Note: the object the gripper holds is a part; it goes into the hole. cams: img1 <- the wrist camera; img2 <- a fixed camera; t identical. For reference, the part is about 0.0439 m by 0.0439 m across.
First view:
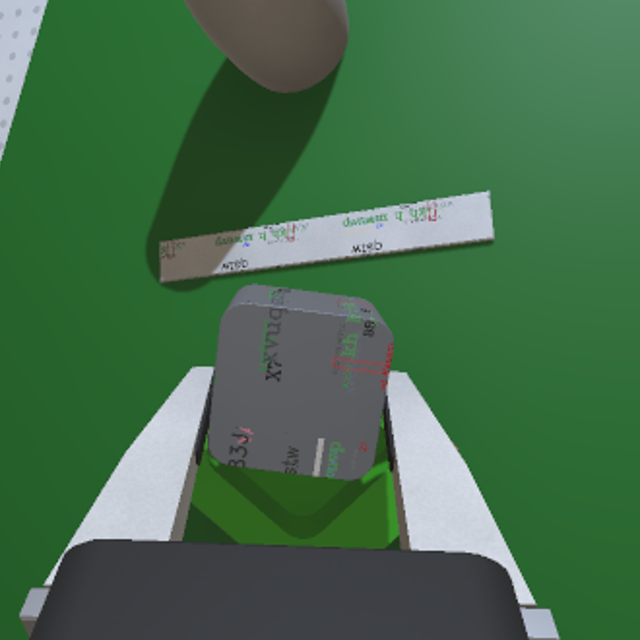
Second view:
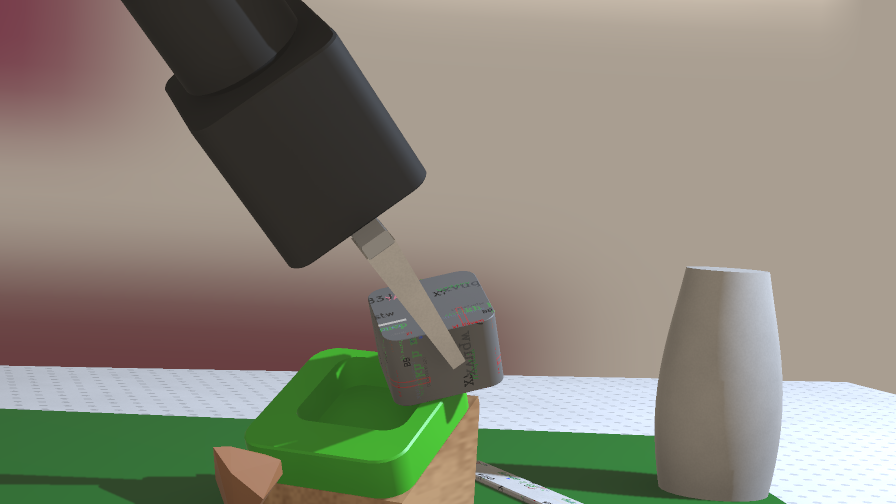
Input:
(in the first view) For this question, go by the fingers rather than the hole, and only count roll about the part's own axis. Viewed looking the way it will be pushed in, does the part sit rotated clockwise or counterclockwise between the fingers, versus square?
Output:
clockwise
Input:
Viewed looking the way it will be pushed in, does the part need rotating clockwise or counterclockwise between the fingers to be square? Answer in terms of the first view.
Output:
counterclockwise
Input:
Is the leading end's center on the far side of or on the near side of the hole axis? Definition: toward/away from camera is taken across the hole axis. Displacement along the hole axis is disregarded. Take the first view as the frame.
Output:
Near side
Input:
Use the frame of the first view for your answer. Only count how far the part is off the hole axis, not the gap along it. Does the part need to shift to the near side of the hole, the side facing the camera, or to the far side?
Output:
far
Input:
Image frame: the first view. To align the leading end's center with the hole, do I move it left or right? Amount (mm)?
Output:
0.6 mm right
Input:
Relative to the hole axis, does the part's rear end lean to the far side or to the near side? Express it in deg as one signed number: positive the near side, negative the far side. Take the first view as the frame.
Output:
0.0
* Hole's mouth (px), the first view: (301, 453)
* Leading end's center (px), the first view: (298, 361)
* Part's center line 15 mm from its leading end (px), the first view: (298, 377)
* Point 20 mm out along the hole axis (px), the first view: (302, 484)
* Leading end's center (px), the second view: (440, 368)
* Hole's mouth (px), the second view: (370, 392)
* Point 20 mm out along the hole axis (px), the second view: (361, 348)
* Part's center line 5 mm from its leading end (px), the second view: (438, 357)
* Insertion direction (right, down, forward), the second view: [0.14, 0.88, 0.45]
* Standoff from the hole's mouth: 0.1 mm
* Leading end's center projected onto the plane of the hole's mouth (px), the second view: (440, 368)
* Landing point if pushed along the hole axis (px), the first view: (298, 361)
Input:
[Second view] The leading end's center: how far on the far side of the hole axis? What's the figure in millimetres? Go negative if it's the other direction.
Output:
8.0
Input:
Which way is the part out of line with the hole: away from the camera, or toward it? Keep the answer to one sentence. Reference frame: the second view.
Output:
It is out of line away from the camera.
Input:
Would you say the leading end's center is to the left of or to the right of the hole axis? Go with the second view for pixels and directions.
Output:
Right
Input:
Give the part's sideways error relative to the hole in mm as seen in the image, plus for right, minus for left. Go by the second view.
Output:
+28.8 mm
